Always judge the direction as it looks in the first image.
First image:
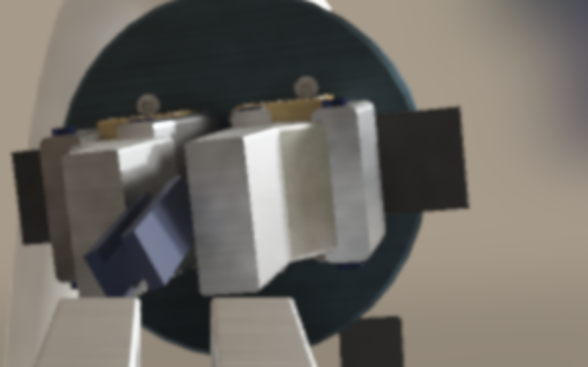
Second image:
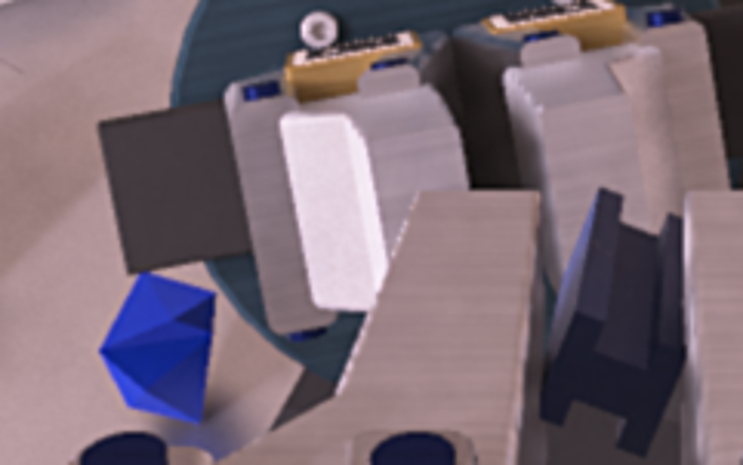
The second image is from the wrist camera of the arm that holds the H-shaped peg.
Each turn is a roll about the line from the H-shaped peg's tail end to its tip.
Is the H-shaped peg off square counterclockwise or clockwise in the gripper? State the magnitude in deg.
counterclockwise, 21 deg
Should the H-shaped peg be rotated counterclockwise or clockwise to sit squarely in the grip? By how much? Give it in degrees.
clockwise, 21 deg
